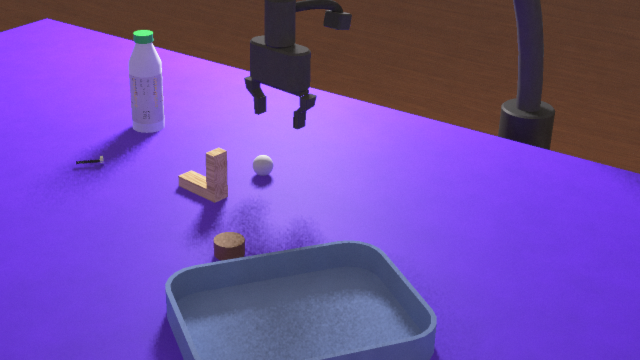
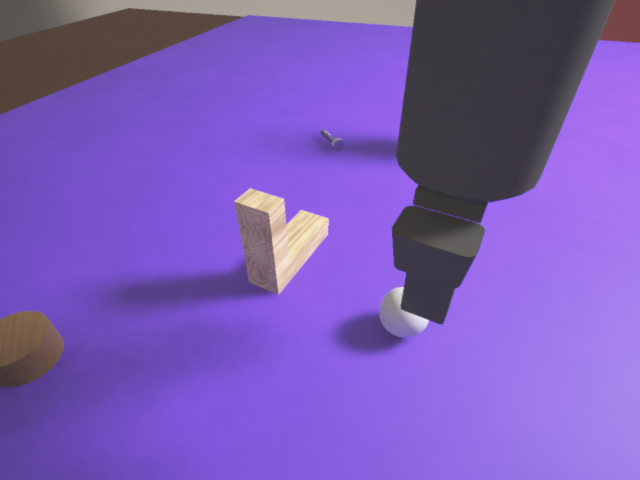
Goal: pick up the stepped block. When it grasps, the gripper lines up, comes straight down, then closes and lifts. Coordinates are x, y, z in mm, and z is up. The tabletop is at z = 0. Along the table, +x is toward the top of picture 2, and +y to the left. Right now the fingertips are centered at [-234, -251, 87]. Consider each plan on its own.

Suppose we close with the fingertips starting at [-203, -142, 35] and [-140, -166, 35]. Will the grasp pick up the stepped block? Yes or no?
Yes

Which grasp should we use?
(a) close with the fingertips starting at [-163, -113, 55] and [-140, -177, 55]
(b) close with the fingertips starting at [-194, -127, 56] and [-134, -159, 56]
(b)
